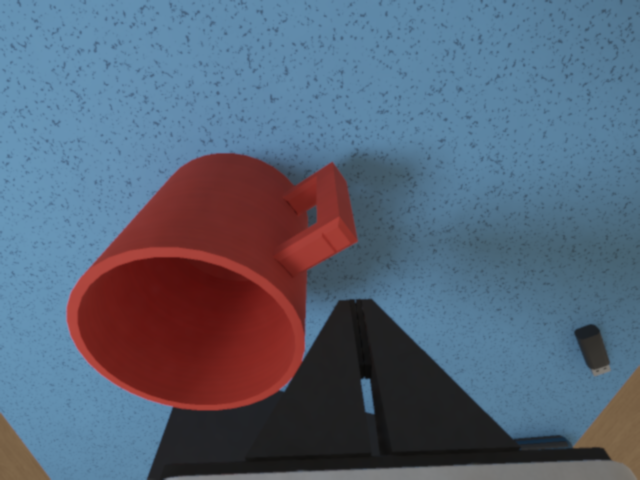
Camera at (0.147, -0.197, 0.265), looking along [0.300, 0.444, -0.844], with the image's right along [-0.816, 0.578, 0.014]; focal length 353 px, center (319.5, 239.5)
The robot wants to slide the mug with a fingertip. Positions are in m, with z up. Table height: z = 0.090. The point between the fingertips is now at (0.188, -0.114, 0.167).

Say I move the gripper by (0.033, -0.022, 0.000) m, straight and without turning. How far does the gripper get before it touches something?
About 0.010 m

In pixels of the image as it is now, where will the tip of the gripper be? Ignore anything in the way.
(248, 307)

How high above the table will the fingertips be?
0.077 m

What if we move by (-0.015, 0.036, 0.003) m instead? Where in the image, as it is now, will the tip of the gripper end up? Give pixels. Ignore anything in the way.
(434, 347)

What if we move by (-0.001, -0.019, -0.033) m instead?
(325, 223)

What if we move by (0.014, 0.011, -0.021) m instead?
(338, 301)

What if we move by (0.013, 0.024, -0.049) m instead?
(349, 278)

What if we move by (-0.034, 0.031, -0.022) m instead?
(453, 278)

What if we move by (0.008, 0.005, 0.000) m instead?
(345, 321)

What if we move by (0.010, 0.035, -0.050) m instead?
(364, 287)

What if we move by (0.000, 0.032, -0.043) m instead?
(380, 285)
